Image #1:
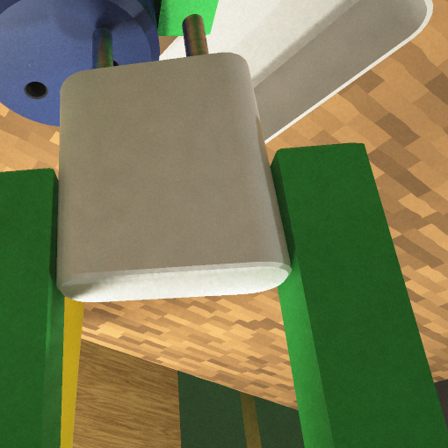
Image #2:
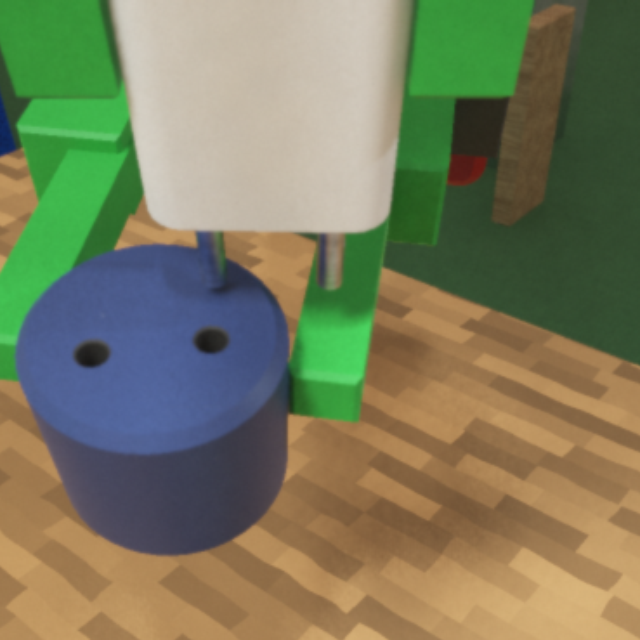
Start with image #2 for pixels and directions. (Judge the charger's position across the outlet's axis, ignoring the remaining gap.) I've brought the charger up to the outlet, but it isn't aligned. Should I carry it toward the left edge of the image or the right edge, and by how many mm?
The left edge, 20.4 mm

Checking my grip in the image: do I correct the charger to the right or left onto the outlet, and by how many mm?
Left, 20.4 mm

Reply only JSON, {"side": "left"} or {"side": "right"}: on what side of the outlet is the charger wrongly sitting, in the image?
{"side": "right"}

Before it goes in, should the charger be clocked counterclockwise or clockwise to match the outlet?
counterclockwise

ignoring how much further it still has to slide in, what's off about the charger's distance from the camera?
it's too far
